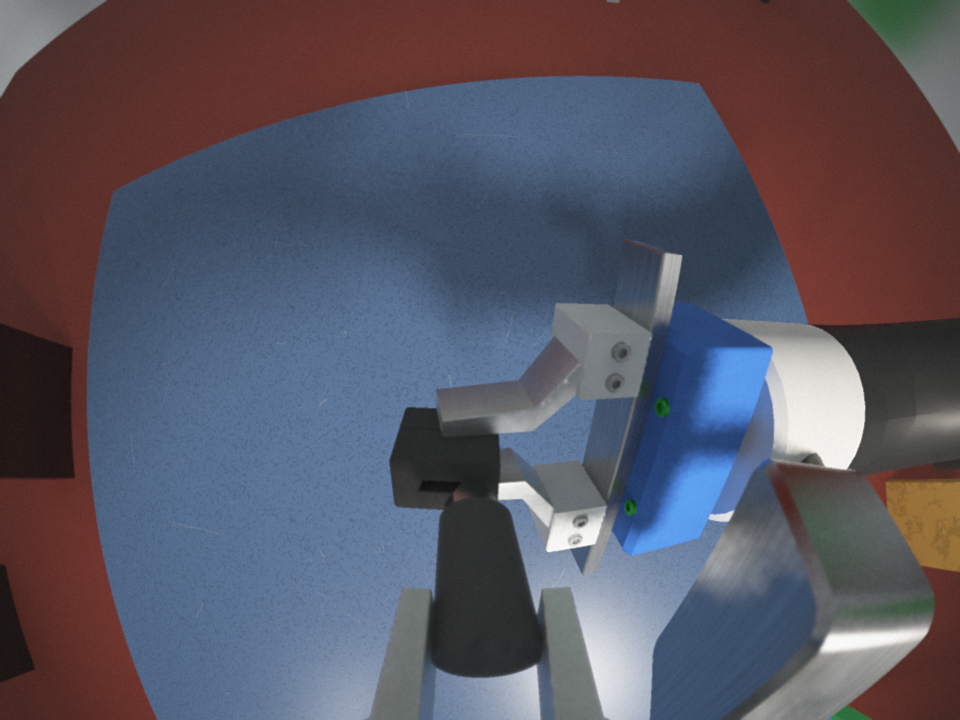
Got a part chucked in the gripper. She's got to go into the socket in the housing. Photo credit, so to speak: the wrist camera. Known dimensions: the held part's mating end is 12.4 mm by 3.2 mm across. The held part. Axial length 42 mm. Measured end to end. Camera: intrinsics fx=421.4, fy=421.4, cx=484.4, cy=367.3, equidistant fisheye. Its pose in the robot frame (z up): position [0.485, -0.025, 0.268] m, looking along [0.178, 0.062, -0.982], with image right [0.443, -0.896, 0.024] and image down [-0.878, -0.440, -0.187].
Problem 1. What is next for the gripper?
Swing the part's tail end 5 degrees left, pivoting on its tip. Roll it 14 degrees counterclockwise, as seen from its tail end. Move the part 6 mm left and 2 mm farther from the camera. Then push it straight in.
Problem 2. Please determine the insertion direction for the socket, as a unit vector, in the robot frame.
[0.53, 0.24, -0.81]
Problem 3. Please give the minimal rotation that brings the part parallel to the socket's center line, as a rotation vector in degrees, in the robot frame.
[-4, 0, -3]
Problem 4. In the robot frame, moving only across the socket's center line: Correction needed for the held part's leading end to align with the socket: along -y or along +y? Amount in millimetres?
5 mm +y
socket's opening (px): (444, 487)
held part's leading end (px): (472, 486)
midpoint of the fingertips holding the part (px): (486, 612)
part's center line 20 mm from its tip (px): (478, 554)
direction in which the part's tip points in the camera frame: [-0.08, -0.44, 0.89]
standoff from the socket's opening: 1 mm
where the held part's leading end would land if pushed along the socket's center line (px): (472, 483)
